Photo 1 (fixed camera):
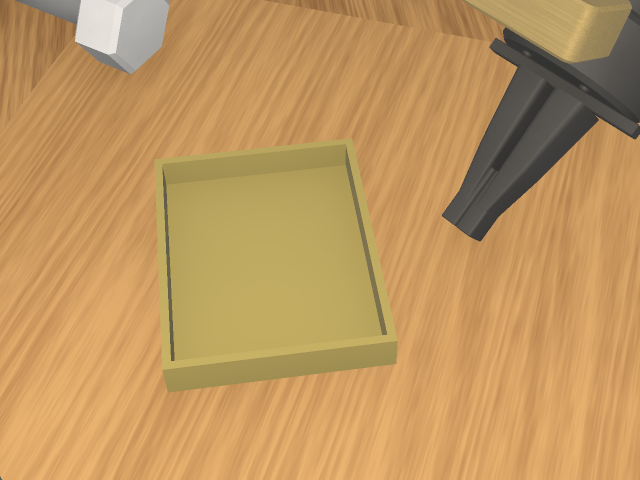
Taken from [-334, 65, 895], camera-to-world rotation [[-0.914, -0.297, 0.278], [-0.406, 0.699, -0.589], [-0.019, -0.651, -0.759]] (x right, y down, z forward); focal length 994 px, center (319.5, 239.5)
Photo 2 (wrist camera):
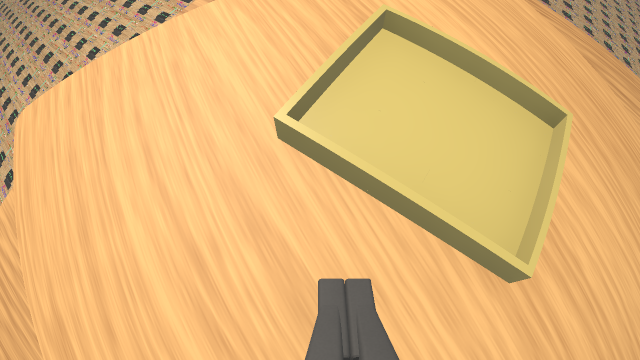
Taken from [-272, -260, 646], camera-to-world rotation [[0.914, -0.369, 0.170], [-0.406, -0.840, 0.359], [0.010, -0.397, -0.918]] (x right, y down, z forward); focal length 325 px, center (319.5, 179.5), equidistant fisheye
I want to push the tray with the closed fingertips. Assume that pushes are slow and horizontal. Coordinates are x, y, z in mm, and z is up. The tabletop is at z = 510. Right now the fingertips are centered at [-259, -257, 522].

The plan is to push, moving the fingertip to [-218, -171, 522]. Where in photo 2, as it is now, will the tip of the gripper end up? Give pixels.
[344, 87]

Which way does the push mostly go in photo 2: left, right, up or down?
up

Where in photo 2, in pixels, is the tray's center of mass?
[444, 125]

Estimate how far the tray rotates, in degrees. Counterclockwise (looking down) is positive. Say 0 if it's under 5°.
-29

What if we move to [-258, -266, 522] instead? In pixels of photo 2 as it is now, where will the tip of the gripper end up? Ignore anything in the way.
[355, 312]
